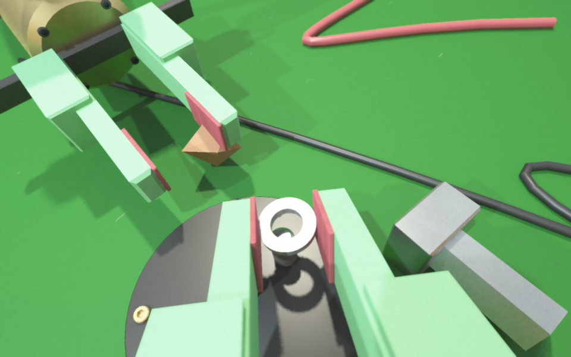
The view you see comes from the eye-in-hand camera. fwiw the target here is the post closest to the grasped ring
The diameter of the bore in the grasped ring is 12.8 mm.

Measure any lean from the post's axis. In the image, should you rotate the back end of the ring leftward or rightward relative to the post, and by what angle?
Rightward, 5°
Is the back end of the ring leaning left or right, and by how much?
Left, 5°
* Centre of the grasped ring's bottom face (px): (288, 227)
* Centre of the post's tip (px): (281, 237)
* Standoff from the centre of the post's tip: 7 mm
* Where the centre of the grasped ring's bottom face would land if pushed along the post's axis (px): (289, 236)
